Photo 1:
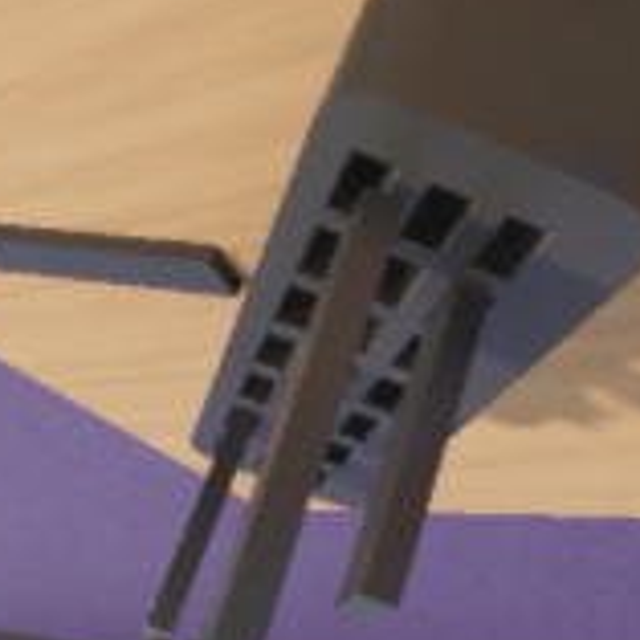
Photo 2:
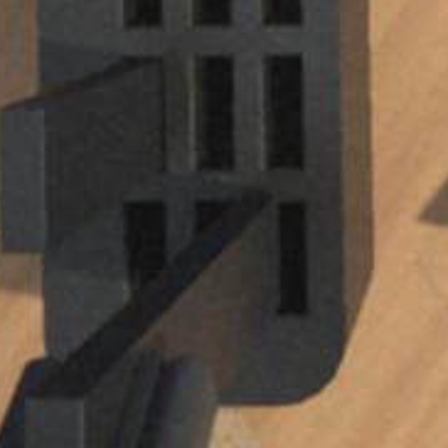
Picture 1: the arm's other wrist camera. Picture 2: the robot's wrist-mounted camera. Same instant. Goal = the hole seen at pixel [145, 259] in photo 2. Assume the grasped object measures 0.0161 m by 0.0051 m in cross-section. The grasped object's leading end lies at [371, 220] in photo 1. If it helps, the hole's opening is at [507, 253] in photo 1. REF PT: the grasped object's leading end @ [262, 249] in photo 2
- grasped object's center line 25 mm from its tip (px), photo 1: [313, 394]
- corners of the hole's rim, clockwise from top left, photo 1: [509, 217], [549, 234], [504, 284], [468, 269]
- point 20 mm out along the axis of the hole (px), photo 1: [467, 387]
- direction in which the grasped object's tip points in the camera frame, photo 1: [0.21, -0.84, 0.50]
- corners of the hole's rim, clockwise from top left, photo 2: [125, 203], [162, 203], [165, 316], [127, 316]
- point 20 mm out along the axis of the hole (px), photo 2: [100, 303]
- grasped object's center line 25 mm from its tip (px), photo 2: [215, 304]
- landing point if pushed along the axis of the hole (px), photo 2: [265, 245]
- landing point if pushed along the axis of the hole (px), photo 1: [376, 207]
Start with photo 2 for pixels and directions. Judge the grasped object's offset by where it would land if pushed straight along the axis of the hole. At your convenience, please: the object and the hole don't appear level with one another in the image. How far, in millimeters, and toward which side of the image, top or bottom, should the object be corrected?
Toward the bottom, 2 mm
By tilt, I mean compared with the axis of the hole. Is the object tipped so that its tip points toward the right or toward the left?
Its tip points toward the right.
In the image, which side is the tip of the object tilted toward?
Right
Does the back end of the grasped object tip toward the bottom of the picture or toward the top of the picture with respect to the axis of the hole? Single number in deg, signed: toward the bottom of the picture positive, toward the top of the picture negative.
0
